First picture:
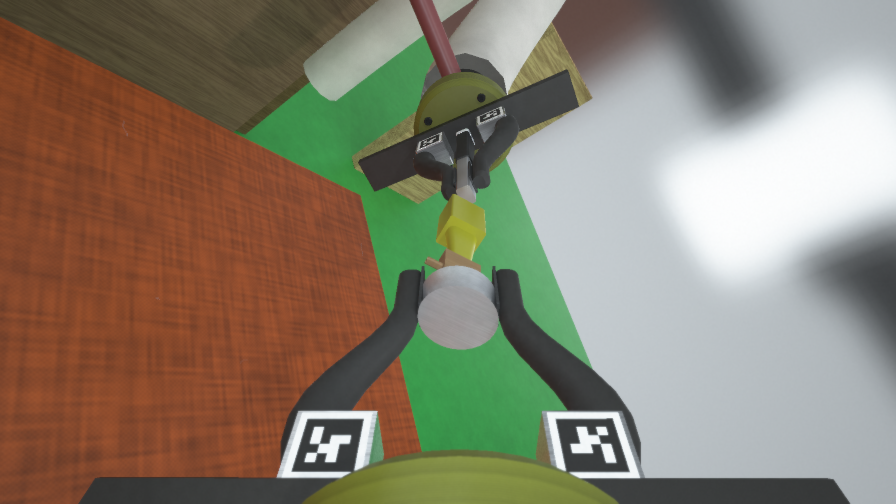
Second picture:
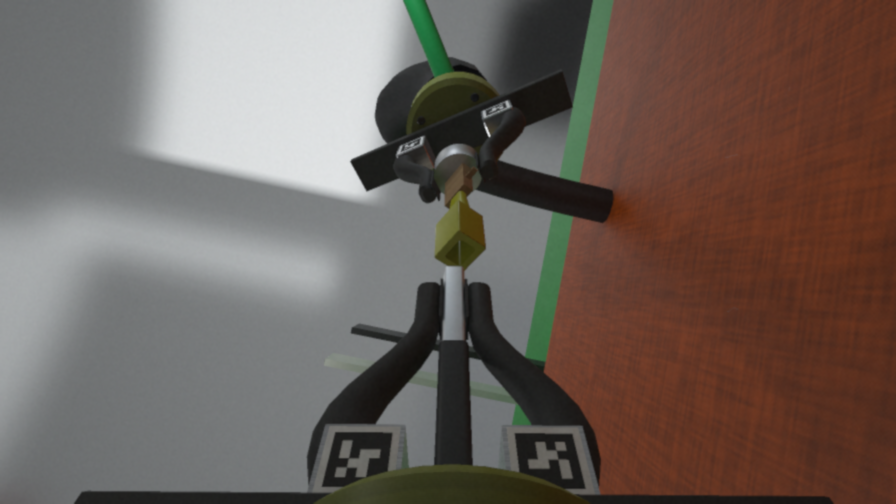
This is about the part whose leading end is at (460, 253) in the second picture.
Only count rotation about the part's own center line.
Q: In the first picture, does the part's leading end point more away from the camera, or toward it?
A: away

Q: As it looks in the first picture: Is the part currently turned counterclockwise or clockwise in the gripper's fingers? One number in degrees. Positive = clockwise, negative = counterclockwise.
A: 30

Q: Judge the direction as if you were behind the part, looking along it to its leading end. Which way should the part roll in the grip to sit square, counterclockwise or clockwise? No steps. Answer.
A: counterclockwise

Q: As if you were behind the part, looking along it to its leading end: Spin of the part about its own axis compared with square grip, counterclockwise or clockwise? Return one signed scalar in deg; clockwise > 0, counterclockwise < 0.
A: 30

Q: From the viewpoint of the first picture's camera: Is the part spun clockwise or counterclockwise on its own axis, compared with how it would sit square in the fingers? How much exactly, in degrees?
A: clockwise, 30°
